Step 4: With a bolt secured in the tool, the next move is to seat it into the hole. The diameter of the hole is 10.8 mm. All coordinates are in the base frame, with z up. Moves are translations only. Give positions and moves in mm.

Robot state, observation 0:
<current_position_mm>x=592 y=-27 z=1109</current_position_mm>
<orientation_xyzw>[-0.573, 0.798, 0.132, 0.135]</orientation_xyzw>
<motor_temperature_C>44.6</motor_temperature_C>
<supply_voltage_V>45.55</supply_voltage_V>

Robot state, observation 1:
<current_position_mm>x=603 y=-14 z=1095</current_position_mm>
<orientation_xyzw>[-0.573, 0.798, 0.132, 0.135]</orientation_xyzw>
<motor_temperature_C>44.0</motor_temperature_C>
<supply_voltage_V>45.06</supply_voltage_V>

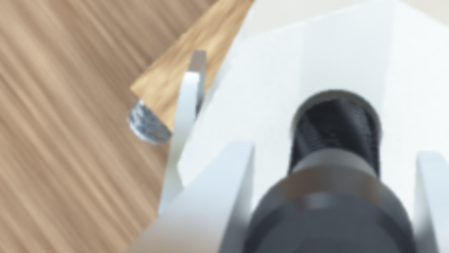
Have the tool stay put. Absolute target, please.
x=603 y=-14 z=1095
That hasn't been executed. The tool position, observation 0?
x=592 y=-27 z=1109
